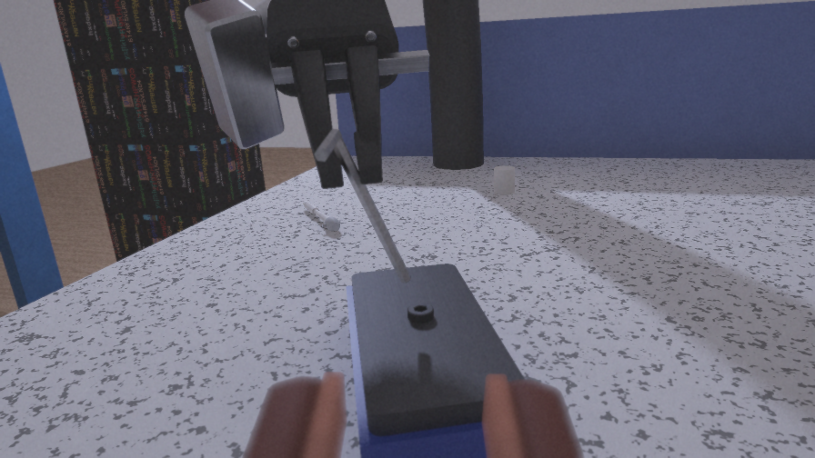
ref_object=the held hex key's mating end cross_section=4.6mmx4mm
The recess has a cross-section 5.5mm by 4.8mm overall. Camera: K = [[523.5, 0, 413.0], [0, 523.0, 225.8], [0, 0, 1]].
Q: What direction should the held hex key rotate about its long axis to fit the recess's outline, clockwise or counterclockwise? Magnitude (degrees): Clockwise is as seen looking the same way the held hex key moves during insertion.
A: Can't tell exactly from this view: somewhere between 0° and 41° counterclockwise. A closer look or another angle would help.
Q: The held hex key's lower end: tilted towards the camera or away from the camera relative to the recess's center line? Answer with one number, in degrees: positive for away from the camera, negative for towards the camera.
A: 5
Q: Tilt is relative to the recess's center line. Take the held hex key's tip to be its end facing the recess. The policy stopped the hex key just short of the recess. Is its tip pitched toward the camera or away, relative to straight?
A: Its tip is pitched away from the camera.
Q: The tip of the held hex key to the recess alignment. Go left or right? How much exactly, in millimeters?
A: right, 5 mm
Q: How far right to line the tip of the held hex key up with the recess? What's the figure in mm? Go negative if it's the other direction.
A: 5
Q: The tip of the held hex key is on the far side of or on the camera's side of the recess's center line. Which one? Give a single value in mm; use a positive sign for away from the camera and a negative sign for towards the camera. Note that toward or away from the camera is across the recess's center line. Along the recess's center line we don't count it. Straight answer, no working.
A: 0
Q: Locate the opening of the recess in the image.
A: (420, 308)
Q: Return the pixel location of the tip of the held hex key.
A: (406, 280)
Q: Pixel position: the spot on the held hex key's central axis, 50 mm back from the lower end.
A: (350, 168)
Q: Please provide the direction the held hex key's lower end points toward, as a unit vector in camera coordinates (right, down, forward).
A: [0.40, 0.84, 0.37]
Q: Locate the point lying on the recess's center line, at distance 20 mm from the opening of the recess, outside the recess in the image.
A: (418, 262)
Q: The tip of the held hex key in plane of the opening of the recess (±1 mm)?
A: no
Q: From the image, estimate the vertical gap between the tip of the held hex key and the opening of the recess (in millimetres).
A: 13 mm
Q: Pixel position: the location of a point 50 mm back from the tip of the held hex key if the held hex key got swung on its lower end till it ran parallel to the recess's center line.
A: (399, 155)
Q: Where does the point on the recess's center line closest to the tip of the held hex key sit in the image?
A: (419, 279)
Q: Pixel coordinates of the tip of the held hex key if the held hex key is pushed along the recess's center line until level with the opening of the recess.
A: (408, 309)
